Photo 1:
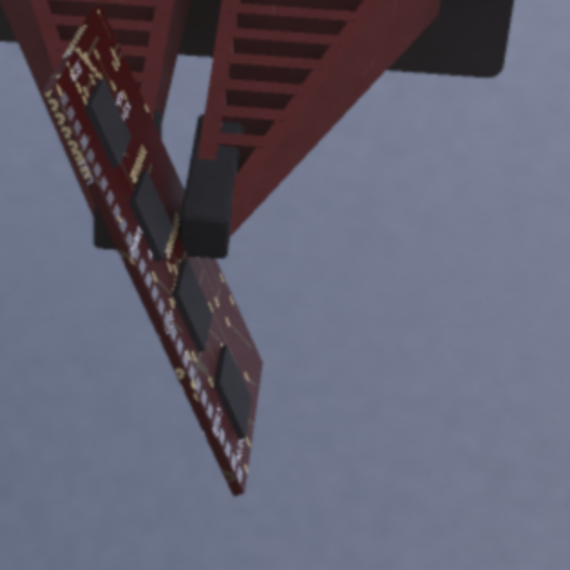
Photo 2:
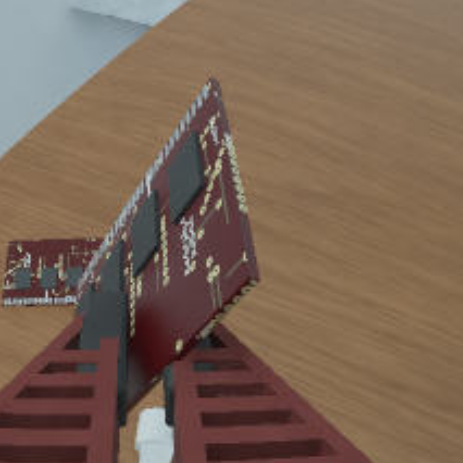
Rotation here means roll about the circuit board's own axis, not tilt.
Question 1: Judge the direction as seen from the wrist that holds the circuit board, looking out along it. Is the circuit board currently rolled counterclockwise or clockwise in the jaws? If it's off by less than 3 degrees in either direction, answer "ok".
clockwise
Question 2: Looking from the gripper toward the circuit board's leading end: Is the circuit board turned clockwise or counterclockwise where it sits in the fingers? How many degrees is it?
clockwise, 27 degrees
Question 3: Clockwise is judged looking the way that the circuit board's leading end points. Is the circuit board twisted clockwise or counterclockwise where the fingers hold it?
clockwise
